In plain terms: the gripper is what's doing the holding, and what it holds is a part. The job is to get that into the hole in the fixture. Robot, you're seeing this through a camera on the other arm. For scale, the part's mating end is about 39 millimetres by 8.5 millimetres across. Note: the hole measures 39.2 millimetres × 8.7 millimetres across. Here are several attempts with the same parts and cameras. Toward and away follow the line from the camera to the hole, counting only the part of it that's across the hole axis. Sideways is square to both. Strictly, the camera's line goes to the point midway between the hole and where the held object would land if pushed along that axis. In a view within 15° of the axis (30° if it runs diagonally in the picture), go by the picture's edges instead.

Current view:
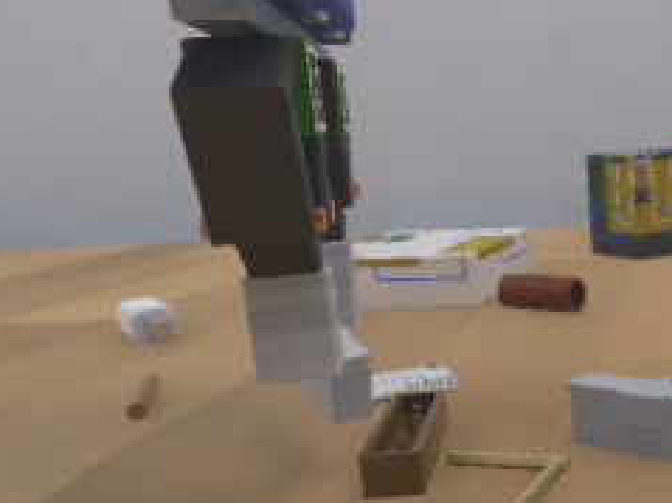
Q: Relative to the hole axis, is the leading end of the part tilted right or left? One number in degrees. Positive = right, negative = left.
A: -2

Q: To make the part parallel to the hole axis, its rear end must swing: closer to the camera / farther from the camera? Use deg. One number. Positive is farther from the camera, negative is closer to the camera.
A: 7

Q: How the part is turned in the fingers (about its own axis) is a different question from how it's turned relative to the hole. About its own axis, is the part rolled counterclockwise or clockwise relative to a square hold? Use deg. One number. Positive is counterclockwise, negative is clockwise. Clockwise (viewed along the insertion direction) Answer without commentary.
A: 24

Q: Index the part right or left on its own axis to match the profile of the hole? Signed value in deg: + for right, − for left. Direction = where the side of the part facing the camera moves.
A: -31

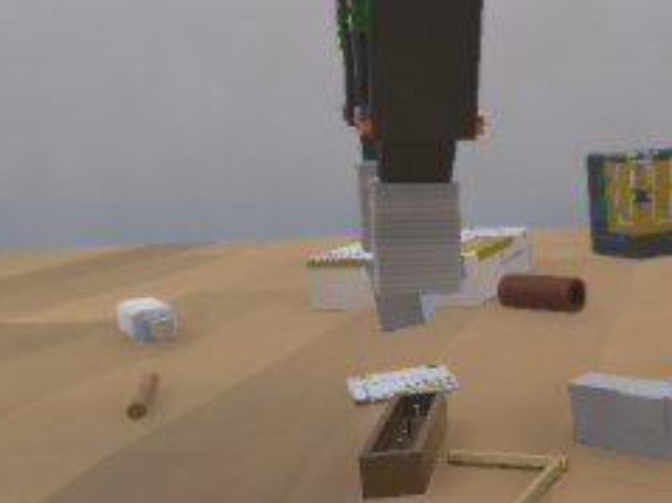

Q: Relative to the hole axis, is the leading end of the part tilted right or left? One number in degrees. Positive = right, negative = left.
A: 6

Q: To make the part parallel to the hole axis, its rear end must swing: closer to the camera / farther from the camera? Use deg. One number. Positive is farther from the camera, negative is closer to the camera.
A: -4

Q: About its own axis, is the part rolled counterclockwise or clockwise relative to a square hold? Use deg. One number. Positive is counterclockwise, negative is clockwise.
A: -13

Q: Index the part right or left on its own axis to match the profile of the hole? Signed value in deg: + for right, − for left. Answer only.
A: -1

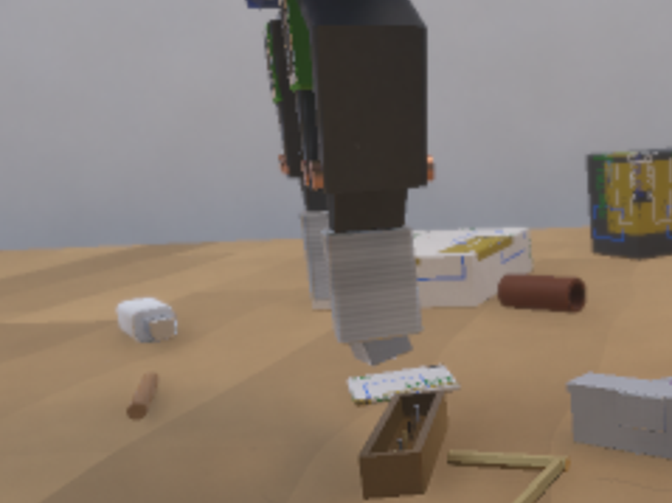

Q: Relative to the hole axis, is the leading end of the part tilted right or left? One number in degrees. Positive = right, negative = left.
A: 16

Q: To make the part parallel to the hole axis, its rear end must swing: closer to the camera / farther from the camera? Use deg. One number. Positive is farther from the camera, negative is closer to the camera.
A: -9

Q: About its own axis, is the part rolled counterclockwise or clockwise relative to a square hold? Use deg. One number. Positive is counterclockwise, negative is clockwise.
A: 1

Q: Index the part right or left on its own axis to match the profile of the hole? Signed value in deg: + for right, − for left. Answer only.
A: -20

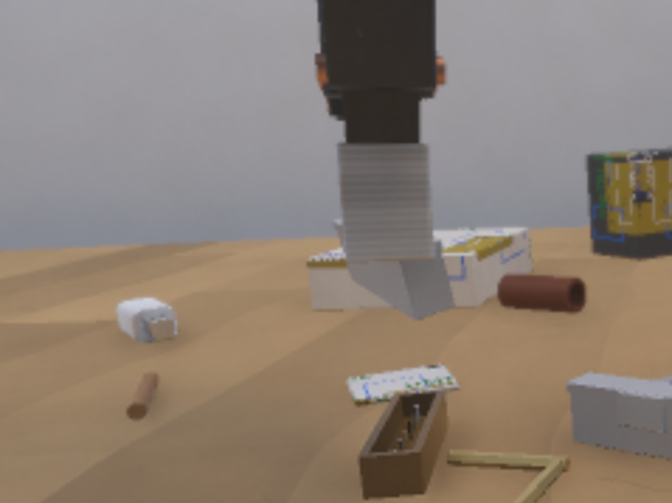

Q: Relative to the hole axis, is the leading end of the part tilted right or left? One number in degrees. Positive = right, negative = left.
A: 8

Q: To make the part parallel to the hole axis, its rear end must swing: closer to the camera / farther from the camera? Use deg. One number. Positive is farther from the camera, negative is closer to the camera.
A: 8

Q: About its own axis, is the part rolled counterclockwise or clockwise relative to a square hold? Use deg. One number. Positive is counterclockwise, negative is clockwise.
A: 15

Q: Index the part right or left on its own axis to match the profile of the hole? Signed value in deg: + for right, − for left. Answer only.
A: -29

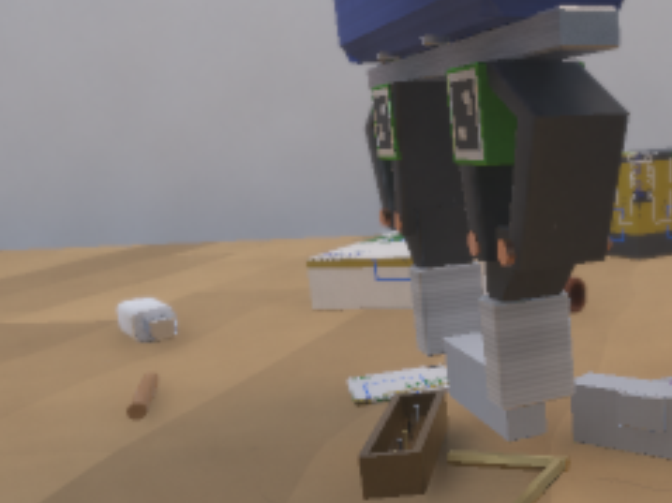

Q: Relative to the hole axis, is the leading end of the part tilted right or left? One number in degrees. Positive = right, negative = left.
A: 0

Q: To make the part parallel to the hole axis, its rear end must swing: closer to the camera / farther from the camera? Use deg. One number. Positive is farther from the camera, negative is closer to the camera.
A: 0

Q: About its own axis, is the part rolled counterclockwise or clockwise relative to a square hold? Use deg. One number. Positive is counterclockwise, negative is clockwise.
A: 0

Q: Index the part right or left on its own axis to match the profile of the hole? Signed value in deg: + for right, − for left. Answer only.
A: -24

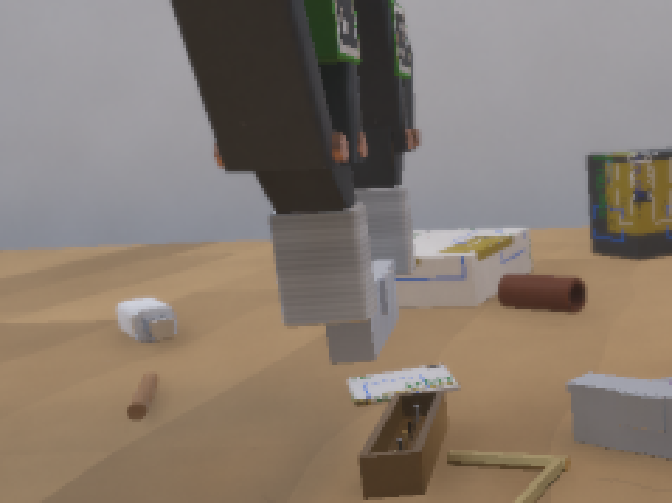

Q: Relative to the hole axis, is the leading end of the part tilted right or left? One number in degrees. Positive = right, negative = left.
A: 0

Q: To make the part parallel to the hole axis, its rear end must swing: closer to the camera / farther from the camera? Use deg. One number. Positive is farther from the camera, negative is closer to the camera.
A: 0

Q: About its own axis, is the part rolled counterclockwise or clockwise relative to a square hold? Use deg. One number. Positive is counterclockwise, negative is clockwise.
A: 3

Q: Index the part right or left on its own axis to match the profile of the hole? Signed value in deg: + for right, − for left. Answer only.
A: -3

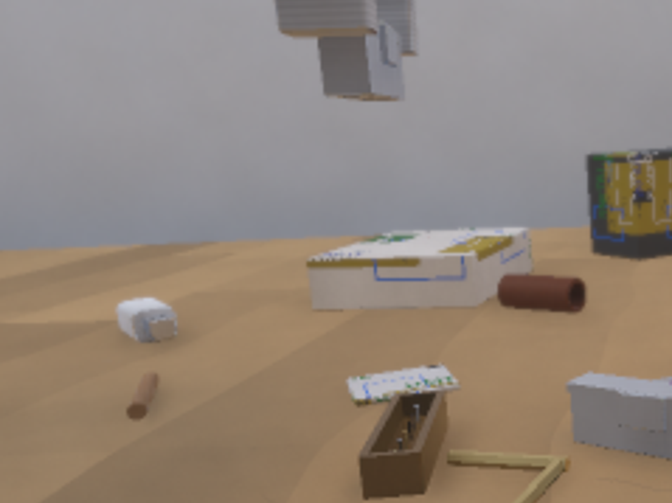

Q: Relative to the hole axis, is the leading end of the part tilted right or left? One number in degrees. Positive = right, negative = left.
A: 0

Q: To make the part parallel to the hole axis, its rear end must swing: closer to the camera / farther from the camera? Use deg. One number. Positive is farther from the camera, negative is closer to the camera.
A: 0

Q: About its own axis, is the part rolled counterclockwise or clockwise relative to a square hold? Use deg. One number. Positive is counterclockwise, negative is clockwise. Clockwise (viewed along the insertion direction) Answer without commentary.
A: 0

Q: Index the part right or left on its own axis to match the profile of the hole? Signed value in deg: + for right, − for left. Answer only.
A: 0

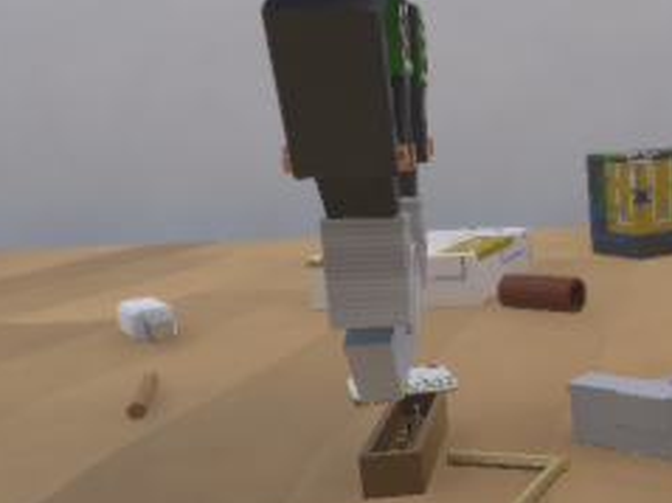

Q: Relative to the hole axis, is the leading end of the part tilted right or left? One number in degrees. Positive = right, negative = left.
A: 5

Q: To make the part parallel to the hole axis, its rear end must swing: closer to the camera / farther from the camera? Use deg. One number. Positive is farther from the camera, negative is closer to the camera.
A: 20

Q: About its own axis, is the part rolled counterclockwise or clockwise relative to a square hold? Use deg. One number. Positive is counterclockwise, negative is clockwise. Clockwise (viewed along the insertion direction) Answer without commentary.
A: -6

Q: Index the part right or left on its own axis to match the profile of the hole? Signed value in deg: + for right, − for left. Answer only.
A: 1
